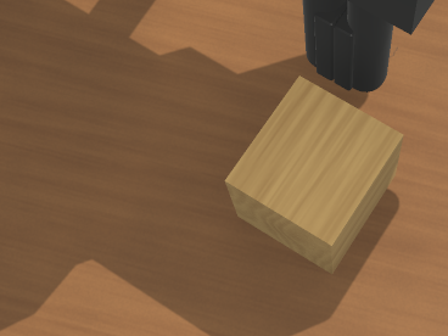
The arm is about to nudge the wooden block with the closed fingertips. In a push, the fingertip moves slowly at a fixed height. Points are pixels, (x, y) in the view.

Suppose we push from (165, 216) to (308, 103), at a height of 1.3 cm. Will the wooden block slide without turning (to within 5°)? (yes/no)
no

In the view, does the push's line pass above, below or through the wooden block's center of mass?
Above it

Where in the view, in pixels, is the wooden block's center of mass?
(316, 177)
